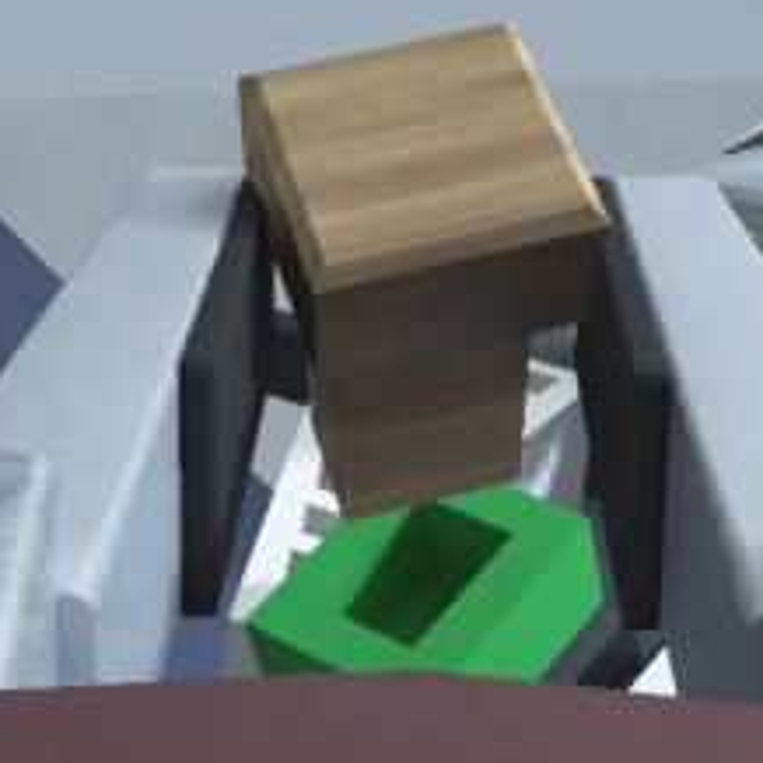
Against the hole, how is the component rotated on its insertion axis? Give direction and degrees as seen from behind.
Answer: Clockwise 36.4°

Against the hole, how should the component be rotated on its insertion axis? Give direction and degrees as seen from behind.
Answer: Anticlockwise 36.4°

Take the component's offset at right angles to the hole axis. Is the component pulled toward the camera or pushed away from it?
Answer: pulled

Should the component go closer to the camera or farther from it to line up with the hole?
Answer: Farther

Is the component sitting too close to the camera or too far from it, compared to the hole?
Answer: Too close

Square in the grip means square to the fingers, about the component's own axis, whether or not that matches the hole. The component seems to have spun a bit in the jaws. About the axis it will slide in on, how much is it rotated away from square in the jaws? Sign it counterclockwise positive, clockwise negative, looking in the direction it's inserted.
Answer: 18.2°

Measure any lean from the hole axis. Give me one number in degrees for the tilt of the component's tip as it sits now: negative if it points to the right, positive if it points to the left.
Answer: +8.2°

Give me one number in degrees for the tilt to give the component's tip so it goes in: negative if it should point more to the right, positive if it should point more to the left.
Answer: -8.2°

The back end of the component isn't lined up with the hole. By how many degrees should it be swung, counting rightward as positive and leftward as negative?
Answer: -8.2°

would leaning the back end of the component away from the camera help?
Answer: yes

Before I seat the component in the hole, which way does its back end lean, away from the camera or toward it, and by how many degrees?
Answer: Toward the camera, by 13.3 degrees.

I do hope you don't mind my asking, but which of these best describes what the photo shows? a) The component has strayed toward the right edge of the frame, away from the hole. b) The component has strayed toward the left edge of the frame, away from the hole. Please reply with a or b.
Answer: a

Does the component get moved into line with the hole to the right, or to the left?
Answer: left

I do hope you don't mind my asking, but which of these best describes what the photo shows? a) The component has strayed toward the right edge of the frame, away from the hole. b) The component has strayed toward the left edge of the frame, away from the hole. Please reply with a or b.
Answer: a
